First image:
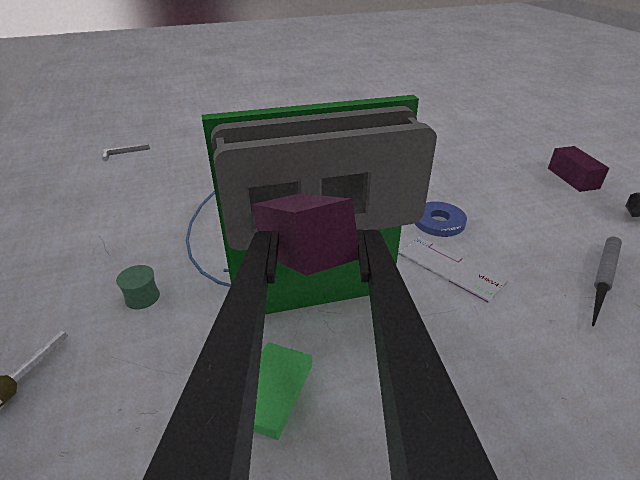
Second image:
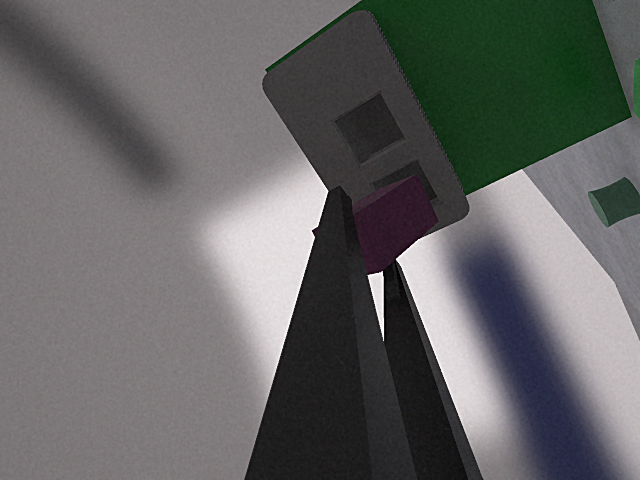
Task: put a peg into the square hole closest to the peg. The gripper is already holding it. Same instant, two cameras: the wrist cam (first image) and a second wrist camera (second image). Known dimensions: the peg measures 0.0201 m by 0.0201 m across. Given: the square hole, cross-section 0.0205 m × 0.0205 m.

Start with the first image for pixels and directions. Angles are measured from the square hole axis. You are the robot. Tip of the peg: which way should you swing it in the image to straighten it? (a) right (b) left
a

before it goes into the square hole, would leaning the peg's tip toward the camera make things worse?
no

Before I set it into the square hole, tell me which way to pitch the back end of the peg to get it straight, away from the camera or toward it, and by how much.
Away from the camera by 24°

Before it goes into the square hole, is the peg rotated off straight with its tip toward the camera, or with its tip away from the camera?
It's rotated with its tip away from the camera.
